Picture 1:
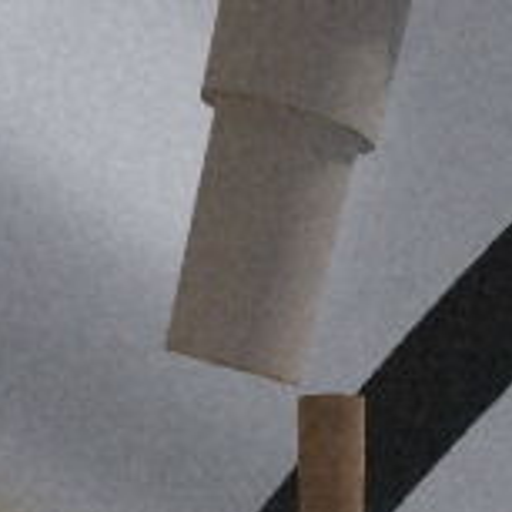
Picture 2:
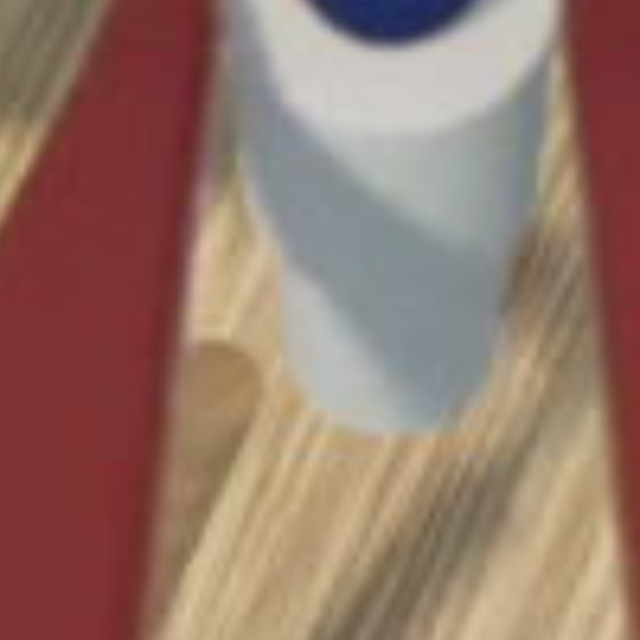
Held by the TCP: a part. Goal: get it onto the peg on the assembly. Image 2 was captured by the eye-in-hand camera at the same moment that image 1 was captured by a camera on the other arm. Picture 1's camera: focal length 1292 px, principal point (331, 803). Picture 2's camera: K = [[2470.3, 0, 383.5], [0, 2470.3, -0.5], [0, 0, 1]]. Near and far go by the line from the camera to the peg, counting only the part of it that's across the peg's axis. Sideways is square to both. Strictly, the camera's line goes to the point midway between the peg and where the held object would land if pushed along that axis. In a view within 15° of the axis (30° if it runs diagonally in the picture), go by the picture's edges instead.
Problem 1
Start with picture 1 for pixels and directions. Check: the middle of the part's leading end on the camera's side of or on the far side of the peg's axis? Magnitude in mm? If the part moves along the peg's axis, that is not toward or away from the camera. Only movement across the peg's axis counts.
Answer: far side, 5 mm
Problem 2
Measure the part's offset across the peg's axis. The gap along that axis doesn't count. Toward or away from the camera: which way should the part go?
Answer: Toward the camera
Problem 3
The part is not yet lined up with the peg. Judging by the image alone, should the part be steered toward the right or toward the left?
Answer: Toward the right
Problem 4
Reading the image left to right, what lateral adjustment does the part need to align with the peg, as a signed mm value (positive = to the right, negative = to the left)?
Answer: +9 mm
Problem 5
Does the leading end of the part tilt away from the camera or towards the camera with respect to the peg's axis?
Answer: away
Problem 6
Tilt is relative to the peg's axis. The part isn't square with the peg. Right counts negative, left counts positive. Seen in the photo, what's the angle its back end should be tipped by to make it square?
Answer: 14°
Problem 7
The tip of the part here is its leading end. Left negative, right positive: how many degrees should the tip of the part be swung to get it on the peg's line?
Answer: 14°
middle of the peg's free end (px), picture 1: (331, 397)
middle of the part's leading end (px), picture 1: (232, 368)
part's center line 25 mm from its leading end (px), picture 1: (299, 73)
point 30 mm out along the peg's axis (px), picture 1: (331, 27)
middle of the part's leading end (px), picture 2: (389, 338)
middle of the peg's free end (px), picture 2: (217, 382)
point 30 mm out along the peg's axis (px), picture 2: (337, 90)
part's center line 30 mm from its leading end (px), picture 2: (389, 77)
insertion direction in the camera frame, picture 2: [-0.25, 0.61, 0.75]
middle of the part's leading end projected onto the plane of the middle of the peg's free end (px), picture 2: (376, 363)
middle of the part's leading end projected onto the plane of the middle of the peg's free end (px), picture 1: (233, 403)
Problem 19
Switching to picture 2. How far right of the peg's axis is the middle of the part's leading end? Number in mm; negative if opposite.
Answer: 8
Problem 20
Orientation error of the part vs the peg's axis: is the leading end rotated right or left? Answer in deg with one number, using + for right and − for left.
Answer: 12
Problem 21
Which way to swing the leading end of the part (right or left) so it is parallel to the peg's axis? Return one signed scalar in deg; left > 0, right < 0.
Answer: 12
